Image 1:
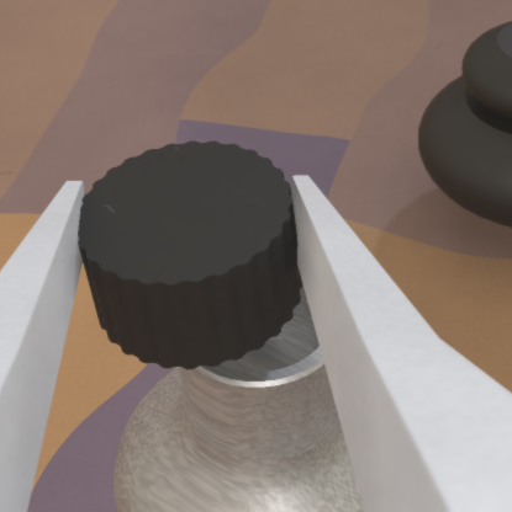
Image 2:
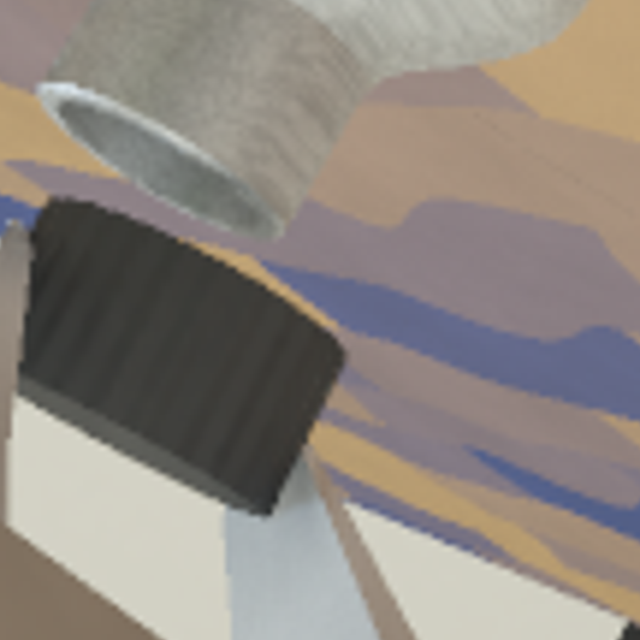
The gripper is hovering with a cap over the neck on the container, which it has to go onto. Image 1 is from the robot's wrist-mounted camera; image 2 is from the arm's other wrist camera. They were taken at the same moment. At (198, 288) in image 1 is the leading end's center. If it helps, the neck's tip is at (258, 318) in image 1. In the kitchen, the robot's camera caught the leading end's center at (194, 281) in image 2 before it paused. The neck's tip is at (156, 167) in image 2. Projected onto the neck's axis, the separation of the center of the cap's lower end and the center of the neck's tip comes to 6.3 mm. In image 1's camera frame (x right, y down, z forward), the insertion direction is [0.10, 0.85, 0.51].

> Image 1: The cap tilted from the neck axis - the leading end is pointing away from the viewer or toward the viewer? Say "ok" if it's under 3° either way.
ok

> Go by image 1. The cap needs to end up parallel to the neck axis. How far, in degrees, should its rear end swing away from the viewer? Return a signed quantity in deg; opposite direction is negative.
1
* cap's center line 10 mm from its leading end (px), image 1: (187, 231)
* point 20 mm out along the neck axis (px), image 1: (247, 201)
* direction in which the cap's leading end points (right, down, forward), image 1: [0.14, 0.84, 0.53]
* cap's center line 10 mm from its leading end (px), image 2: (137, 390)
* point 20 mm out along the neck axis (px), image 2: (29, 378)
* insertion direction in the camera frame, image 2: [0.51, -0.84, 0.21]
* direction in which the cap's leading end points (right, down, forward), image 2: [0.46, -0.86, 0.22]
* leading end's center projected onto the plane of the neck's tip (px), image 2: (233, 216)
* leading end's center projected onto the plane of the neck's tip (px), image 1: (203, 323)

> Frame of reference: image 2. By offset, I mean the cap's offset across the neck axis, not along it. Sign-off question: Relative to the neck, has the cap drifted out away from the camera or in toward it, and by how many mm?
Out away from the camera, 1.3 mm

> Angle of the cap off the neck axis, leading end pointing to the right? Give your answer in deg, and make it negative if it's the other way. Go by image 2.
-3

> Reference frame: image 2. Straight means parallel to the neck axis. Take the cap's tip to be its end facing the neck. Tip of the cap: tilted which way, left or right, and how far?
3° to the left
